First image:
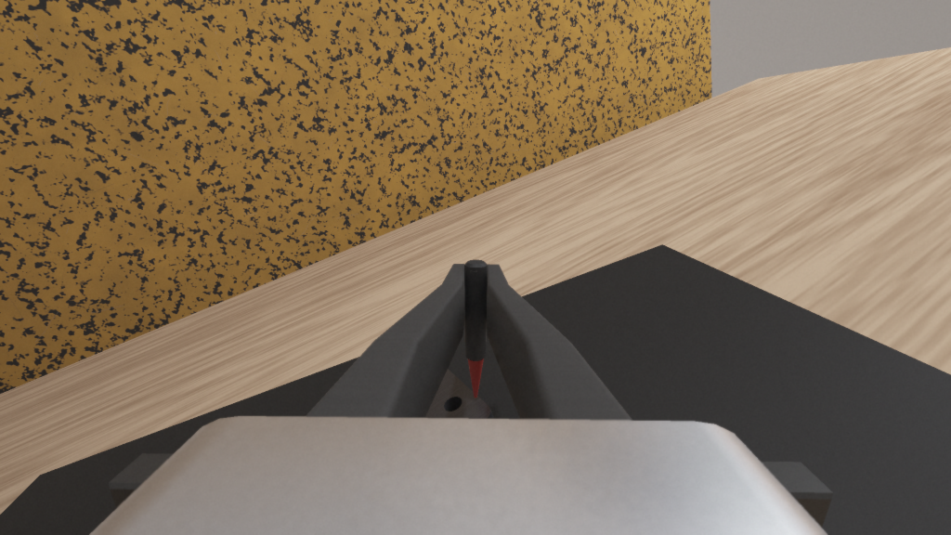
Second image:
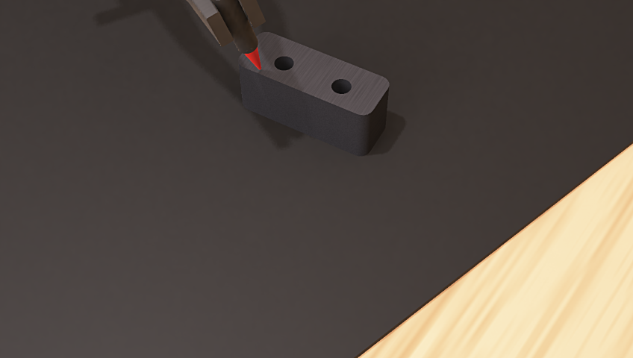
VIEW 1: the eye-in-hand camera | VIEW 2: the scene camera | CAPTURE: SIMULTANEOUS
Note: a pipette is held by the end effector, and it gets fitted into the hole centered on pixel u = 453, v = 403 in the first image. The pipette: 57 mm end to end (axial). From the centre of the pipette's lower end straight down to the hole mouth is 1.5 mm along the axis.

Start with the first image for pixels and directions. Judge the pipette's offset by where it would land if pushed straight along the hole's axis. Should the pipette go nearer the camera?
No
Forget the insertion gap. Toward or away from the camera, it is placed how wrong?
Too much toward the camera
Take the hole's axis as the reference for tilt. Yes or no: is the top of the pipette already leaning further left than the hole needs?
no
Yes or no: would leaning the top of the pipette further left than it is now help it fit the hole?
yes
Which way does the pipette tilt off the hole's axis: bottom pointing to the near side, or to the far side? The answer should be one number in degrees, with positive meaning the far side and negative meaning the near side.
-4
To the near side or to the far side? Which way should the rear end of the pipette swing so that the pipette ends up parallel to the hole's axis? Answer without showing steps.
near side
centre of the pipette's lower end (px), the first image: [475, 396]
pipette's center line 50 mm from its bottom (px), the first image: [475, 279]
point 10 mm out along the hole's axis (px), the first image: [445, 385]
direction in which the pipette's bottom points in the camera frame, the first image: [0.00, 0.96, 0.28]
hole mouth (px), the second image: [284, 63]
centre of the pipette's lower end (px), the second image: [259, 68]
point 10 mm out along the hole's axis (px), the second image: [283, 45]
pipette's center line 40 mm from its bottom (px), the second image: [232, 14]
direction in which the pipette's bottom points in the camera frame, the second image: [0.17, 0.35, 0.92]
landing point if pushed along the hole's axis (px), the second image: [260, 70]
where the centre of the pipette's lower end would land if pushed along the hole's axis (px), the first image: [476, 399]
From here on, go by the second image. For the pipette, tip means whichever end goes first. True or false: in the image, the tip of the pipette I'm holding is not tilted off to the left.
True
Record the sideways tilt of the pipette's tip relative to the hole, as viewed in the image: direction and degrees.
Right, 11°
